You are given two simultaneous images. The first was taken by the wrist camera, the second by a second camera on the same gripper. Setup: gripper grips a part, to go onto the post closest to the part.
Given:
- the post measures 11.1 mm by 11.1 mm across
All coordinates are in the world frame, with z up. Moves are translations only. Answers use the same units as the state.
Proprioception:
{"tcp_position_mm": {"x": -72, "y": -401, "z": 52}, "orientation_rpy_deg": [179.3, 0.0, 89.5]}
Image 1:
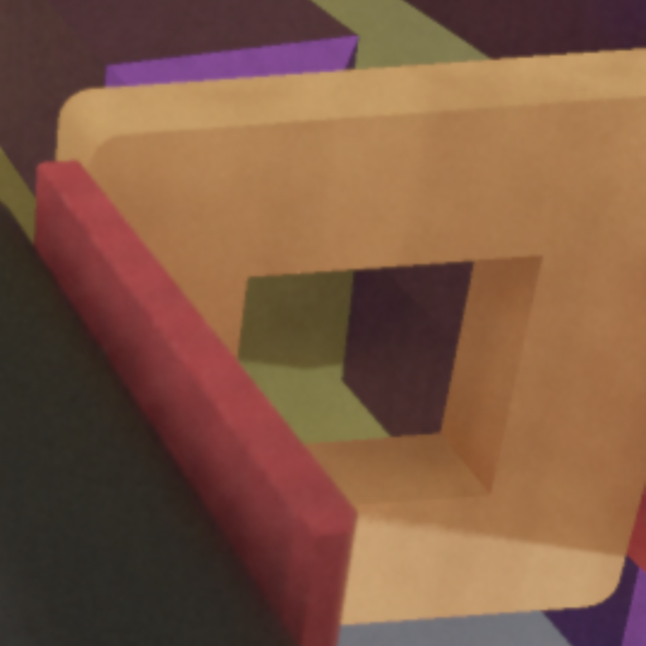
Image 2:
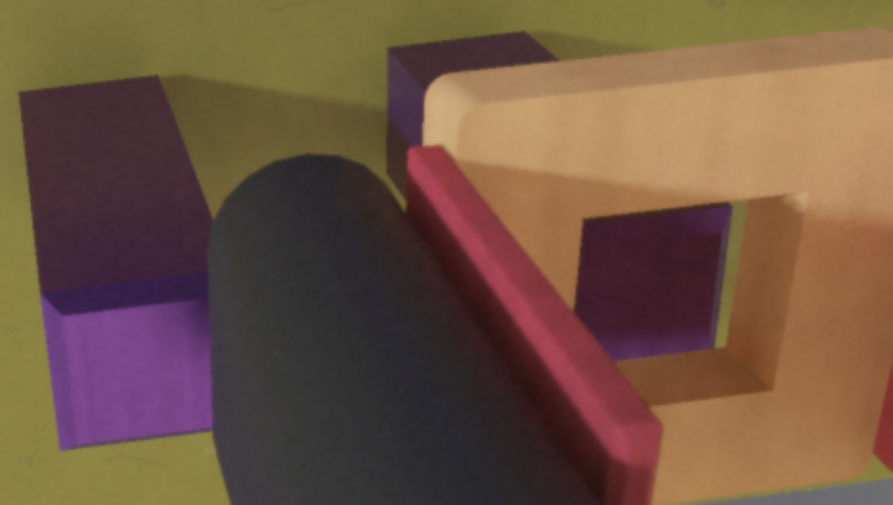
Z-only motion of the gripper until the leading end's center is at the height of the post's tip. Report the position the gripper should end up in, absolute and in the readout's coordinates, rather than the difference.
{"x": -72, "y": -401, "z": 48}
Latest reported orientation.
[179.3, 0.0, 89.5]
